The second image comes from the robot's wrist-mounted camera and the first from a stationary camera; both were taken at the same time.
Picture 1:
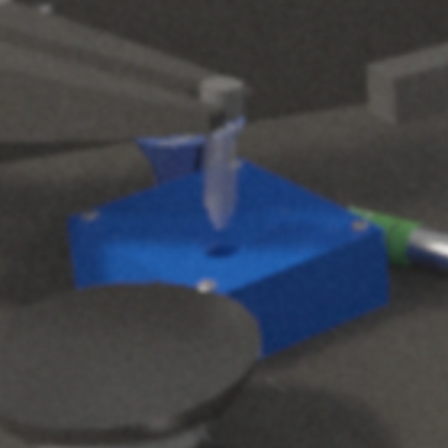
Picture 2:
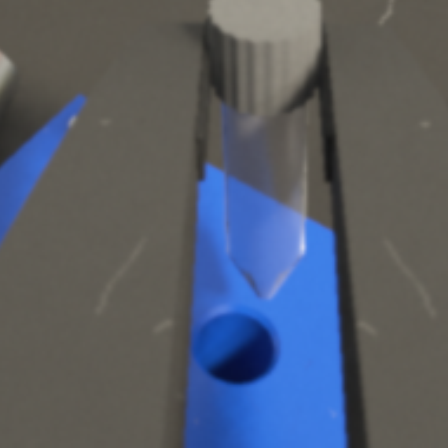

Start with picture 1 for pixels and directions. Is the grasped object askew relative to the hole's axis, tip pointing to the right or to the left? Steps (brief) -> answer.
Tip at [220, 227]
30 mm back along its center line: [221, 130]
If it were straight, that would be at [210, 133]
The difference has a component of 11.0 px to the right
At about 3.48 px/mm, that's 11.0 / 3.48 = 3.2 mm
Its tail end leans asin(3.2 / 30) = 6° that way, so its tip points to the left
Answer: left
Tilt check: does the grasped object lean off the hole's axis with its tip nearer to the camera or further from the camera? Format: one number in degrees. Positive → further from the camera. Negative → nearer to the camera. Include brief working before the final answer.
If it were straight, the grasped object would be seen about 65° from end-on
It's seen about 69° from end-on
Its tail end leans 69 - 65 = 4° further from the camera, so its tip points nearer to the camera
Answer: -4
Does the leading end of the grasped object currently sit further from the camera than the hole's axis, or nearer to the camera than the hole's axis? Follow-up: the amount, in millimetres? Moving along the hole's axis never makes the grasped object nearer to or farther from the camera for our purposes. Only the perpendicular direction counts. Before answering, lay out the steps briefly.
Picture 1: tip at [220, 227], hole at [222, 249]
Picture 2: tip at [264, 291], hole at [235, 343]
Let g be the gap along the axis, d the offset away from picture 1's camera, and s the offset to the right in picture 1
s ≈ 0.1 mm
In picture 1 it looks 6.5 mm out along the axis: 0.9 g + 0.44 d = 6.5
In picture 2 it looks 2.6 mm across the axis (right is positive): -0.82 d - 0.57 s = 2.6
Solving: g = 8.8 mm, d = -3.2 mm
Answer: nearer, 3.2 mm
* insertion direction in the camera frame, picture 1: [0.08, 0.90, 0.43]
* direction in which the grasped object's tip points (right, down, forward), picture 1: [-0.02, 0.93, 0.37]
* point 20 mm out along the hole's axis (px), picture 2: [251, 243]
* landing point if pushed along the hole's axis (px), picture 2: [257, 334]
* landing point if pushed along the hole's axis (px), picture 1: [223, 254]
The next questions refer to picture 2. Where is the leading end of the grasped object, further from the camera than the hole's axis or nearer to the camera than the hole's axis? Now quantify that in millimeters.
further, 2.0 mm
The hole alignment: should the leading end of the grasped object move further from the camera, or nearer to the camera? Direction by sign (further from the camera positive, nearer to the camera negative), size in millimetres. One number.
-2.0
